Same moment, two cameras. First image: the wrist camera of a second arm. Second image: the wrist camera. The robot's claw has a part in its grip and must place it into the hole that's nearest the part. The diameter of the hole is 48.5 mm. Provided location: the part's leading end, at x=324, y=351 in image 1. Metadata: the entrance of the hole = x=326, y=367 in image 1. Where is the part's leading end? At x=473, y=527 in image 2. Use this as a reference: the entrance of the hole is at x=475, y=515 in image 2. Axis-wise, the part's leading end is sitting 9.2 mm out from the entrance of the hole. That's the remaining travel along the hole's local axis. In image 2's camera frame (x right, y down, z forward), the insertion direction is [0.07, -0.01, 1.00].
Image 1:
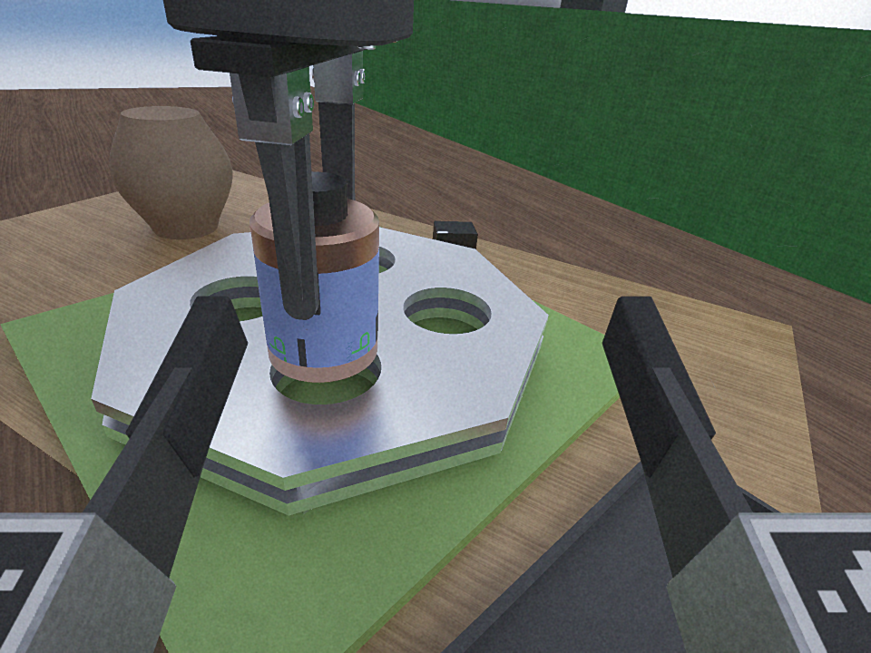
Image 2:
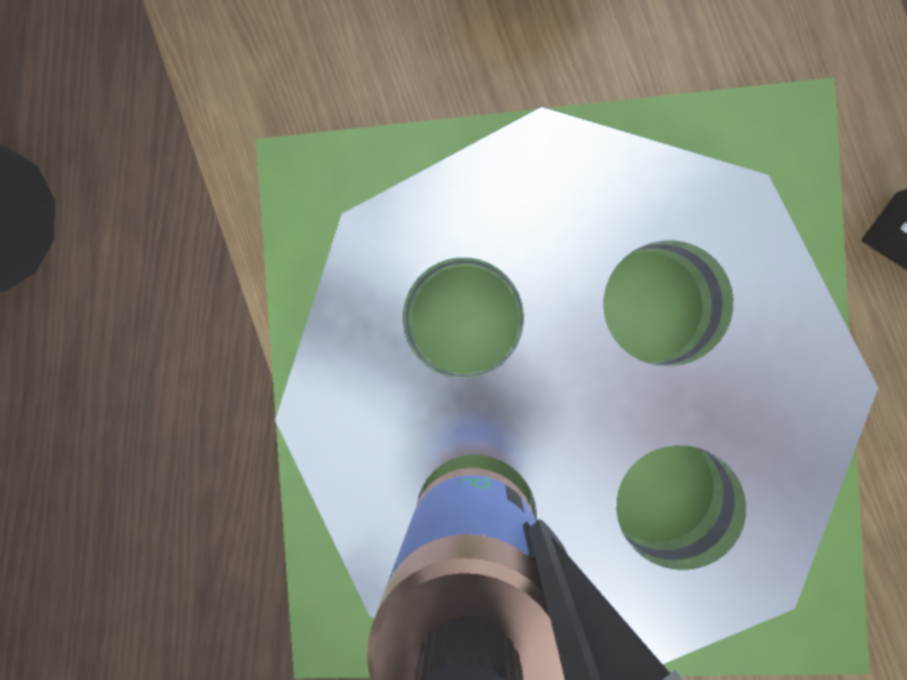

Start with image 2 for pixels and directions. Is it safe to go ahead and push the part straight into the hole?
Yes. It's lined up and straight, so push it straight in.
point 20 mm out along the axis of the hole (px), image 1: x=324, y=329
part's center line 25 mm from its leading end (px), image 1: x=321, y=301
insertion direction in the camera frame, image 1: [-0.07, 0.83, 0.55]
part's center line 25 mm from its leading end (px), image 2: x=472, y=566
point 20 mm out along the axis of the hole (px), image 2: x=475, y=541
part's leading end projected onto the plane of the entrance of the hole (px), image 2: x=473, y=515
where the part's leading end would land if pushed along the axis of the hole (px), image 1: x=325, y=368
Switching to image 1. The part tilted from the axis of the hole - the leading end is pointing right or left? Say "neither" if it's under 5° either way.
neither
